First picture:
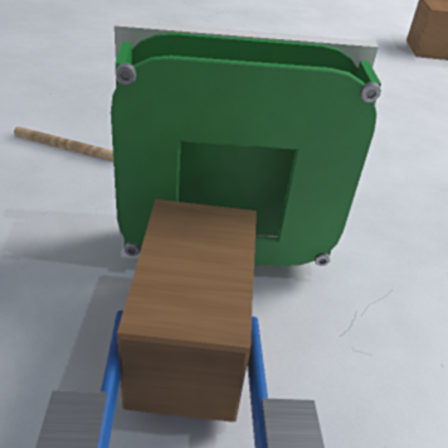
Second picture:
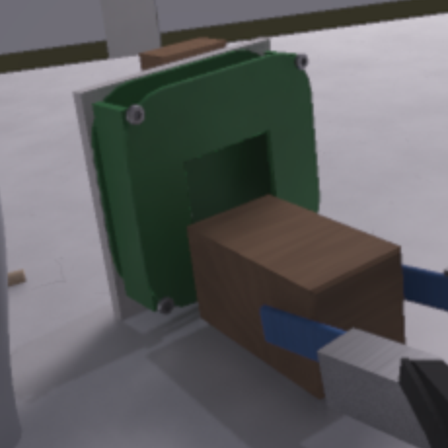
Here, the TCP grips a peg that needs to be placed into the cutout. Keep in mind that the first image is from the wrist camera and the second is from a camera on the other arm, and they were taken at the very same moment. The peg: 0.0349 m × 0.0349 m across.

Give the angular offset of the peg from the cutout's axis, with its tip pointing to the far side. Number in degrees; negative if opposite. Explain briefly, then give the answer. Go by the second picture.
If it were straight, the peg would be seen about 45° from end-on
It's seen about 41° from end-on
Its tail end leans 45 - 41 = 4° to the near side, so its tip points to the far side
Final answer: 4
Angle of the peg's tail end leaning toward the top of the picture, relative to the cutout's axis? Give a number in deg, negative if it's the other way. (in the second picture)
-3
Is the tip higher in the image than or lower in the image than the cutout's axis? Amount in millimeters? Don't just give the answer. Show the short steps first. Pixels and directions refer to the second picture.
Tip at [233, 254], cutout at [234, 197]
Gap along the axis ≈ 7.1 mm
Pushed straight in, it lands at [220, 249]
Its miss has a component of 53.1 px toward the bottom of the picture
Scale that way ≈ 2.78 px/mm
Offset = 53.1 / 2.78 = 19.1 mm
Final answer: lower, 19.1 mm
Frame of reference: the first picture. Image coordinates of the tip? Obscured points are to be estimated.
[202, 242]
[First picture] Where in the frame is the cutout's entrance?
[232, 195]
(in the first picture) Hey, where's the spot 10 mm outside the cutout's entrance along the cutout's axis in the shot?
[233, 212]
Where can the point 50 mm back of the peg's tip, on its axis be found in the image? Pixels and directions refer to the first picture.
[186, 347]
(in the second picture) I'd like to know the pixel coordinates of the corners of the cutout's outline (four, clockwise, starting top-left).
[185, 163], [268, 132], [278, 227], [200, 265]
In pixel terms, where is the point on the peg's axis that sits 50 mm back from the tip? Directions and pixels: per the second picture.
[331, 306]
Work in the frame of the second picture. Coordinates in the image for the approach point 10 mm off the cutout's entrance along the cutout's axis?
[253, 204]
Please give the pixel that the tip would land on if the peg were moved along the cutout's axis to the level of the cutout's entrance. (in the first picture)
[203, 230]
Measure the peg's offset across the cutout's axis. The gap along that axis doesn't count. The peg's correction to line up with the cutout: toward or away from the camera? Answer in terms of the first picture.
Toward
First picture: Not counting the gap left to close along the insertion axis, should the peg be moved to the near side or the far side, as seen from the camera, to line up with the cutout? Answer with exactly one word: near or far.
near
